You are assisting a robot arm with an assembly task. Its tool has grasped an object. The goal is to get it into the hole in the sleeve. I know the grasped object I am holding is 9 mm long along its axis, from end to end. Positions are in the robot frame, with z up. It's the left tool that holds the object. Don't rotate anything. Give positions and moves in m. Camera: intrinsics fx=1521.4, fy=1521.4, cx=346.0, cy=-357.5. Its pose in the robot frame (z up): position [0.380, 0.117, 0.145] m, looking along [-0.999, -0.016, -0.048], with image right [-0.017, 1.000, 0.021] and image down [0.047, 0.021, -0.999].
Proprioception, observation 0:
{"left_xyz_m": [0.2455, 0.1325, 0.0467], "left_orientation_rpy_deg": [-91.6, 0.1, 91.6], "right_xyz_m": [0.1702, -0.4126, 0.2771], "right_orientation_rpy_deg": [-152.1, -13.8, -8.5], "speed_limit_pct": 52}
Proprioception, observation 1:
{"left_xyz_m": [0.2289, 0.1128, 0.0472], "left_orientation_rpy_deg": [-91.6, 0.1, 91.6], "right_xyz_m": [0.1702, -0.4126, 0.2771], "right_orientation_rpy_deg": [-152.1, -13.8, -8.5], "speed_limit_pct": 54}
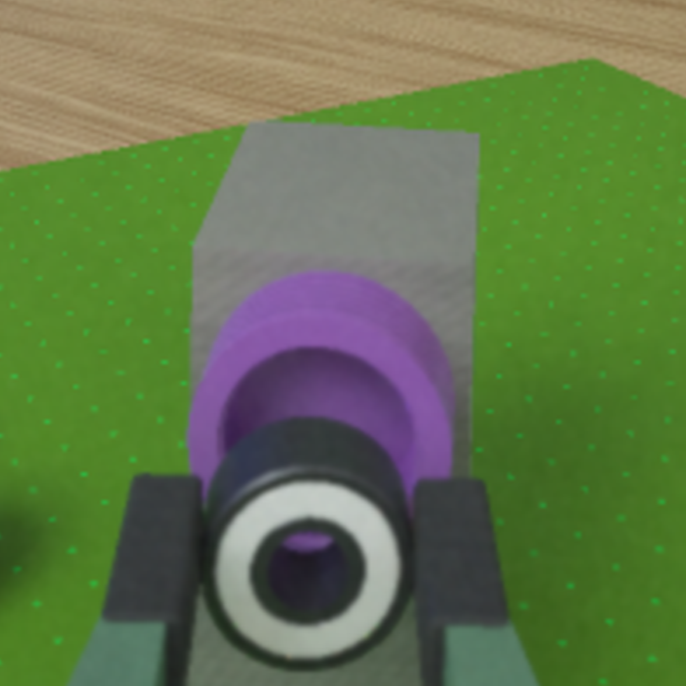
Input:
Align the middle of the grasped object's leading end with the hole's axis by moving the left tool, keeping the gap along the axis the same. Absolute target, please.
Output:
[0.2289, 0.1126, 0.0471]

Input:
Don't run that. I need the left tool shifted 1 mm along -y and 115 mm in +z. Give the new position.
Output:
[0.2289, 0.1118, 0.1622]
